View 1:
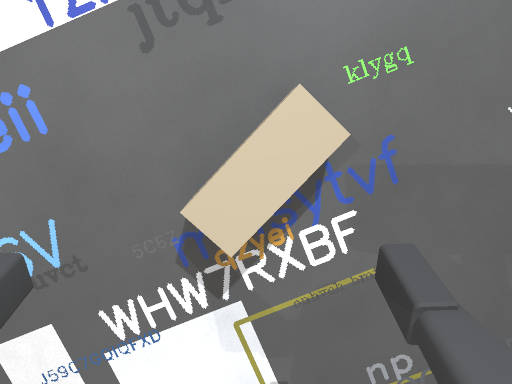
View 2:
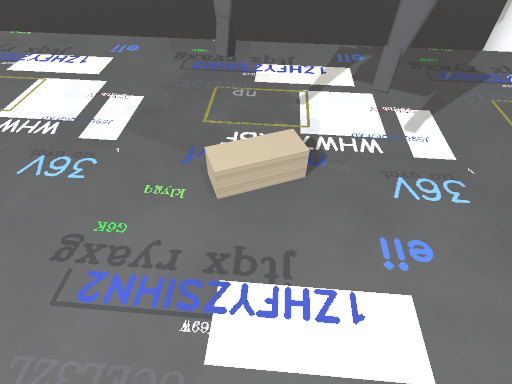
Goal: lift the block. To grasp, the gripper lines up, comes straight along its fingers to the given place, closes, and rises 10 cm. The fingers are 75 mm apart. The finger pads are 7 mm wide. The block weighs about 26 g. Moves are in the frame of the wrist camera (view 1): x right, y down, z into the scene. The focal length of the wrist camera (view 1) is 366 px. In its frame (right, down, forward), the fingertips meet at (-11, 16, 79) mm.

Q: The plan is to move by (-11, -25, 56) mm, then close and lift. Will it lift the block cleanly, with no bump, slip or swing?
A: No.
